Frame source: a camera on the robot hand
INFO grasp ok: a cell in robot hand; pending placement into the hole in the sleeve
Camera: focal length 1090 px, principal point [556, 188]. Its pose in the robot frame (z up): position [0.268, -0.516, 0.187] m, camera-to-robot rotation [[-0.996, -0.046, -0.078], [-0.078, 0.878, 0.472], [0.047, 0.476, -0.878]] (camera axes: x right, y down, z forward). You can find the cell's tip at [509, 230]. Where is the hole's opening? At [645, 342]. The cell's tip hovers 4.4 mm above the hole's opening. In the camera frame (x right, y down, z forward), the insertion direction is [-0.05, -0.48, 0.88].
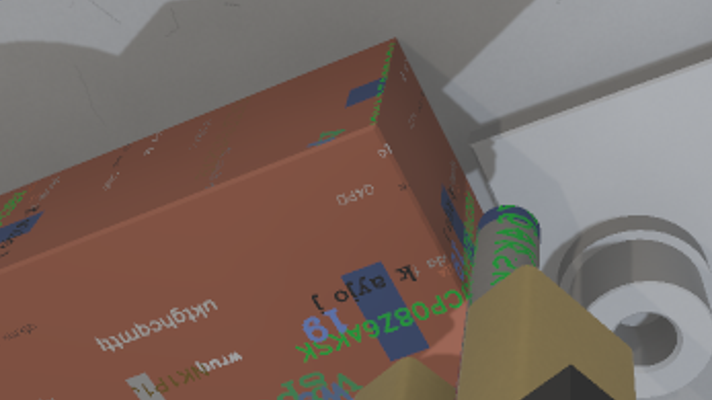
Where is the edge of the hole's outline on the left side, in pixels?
[612, 346]
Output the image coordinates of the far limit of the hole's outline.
[647, 369]
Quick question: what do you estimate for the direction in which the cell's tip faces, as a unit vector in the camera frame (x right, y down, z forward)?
[0.01, -0.53, 0.85]
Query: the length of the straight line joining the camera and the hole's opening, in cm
20.1 cm
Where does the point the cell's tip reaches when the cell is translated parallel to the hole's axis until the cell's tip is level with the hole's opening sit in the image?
[508, 217]
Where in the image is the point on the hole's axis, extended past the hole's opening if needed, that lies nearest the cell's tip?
[648, 357]
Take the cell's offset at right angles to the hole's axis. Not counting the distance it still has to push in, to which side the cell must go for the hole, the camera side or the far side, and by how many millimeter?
To the far side, 29.5 mm.
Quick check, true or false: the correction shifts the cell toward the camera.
False
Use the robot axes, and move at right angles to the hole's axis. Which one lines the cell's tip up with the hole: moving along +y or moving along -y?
+y
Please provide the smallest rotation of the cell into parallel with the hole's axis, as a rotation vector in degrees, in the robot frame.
[4, -3, 0]
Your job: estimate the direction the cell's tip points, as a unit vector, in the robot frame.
[-0.05, -0.07, -1.00]
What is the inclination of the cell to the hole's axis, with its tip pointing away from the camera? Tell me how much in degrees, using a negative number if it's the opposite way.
-3.1
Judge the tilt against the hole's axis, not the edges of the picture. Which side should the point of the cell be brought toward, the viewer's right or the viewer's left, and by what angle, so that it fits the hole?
The viewer's left, 3.7°
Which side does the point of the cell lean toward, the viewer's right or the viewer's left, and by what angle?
The viewer's right, 3.7°
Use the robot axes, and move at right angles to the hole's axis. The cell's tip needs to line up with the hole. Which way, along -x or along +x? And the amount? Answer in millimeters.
-x, 26.2 mm
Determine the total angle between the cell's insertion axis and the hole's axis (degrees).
4.8°
